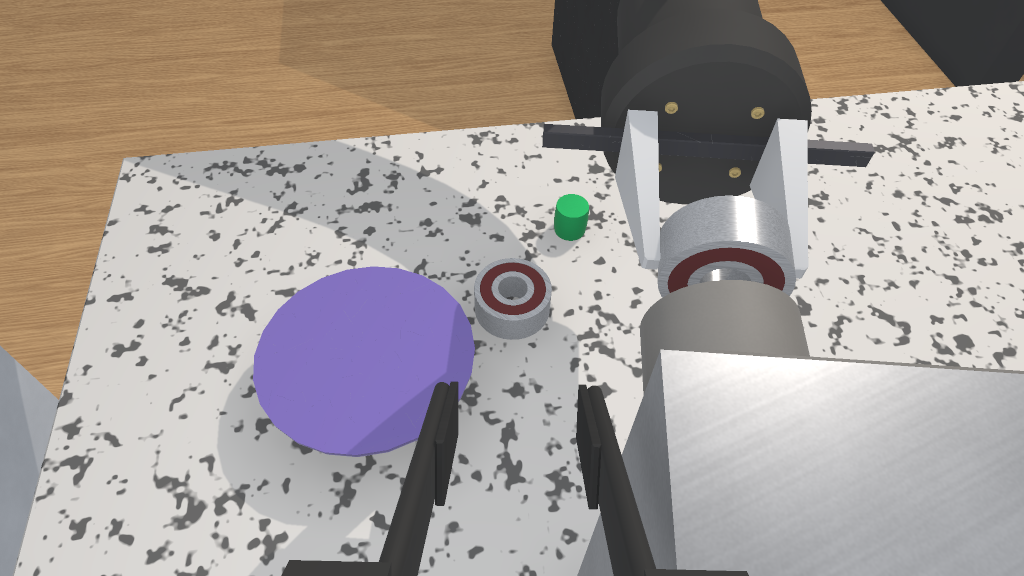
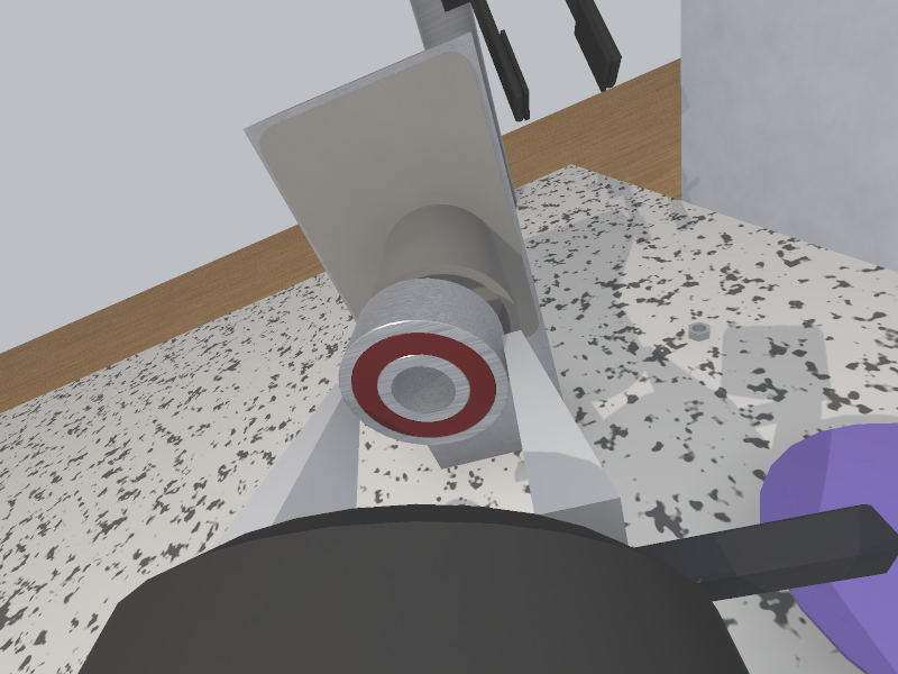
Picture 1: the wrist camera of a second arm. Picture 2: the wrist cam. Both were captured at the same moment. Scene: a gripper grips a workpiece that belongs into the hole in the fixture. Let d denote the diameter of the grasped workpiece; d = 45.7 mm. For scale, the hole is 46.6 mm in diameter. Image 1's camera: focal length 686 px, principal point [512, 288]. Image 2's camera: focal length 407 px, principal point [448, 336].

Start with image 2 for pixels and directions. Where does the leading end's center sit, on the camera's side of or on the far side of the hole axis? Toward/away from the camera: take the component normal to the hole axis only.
Camera's side

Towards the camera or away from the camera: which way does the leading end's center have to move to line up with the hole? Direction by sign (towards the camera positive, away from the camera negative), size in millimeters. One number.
-6.1

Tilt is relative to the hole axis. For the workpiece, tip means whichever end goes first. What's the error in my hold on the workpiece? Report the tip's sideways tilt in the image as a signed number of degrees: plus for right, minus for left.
4°

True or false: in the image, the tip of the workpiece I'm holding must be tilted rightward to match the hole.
False

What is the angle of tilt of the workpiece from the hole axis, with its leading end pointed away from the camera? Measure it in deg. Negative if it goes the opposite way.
-1
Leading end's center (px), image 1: [725, 284]
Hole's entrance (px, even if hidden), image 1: [718, 327]
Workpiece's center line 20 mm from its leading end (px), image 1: [722, 240]
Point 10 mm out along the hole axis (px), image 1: [715, 303]
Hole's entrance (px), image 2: [442, 335]
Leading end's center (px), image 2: [429, 343]
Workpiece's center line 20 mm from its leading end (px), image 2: [423, 389]
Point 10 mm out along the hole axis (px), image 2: [443, 353]
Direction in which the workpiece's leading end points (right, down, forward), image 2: [0.05, -0.60, 0.80]
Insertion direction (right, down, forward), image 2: [-0.03, -0.59, 0.81]
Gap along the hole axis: 13.2 mm
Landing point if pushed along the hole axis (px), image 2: [430, 320]
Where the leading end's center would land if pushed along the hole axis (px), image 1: [729, 315]
